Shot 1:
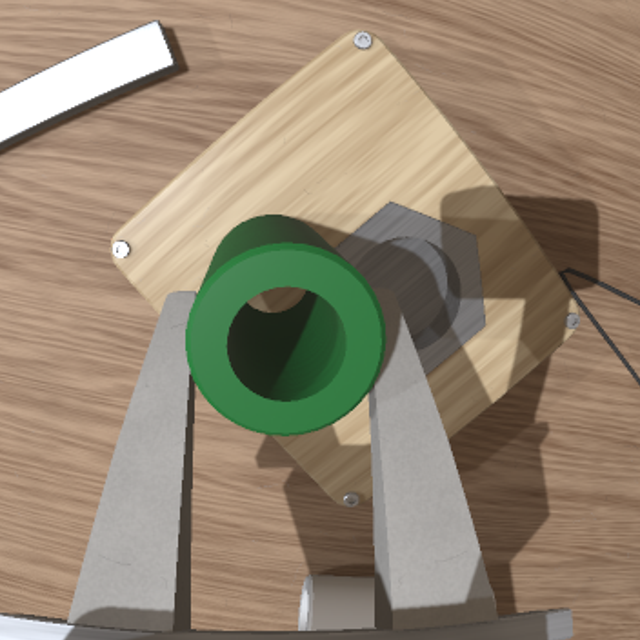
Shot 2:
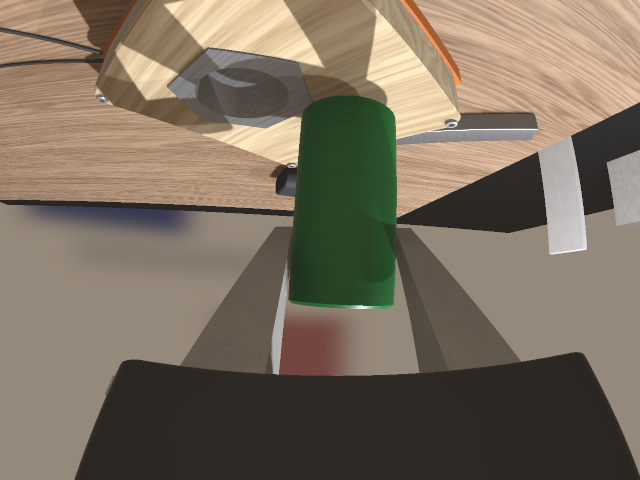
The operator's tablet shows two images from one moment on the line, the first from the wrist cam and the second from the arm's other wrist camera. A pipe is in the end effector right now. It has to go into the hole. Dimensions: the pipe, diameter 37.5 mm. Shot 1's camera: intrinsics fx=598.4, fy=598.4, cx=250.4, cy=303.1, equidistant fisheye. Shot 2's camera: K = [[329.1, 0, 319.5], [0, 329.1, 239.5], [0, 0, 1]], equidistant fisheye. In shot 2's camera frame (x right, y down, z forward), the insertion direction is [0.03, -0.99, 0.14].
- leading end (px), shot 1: [272, 276]
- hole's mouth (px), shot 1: [405, 295]
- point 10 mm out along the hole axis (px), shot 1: [412, 302]
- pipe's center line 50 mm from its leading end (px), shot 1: [281, 317]
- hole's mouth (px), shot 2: [241, 96]
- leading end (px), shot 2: [348, 120]
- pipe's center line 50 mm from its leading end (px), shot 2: [343, 245]
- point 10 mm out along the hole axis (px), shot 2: [238, 117]
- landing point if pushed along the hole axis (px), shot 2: [348, 106]
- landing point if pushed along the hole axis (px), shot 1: [272, 273]
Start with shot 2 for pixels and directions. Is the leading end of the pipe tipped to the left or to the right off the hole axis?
right
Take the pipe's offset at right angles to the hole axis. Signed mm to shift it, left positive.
42.8 mm
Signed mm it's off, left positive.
-42.8 mm
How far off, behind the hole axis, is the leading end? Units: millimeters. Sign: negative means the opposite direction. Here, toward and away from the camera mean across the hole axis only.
3.4
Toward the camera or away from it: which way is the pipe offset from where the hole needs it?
Away
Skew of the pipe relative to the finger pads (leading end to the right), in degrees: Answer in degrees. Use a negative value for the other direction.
2
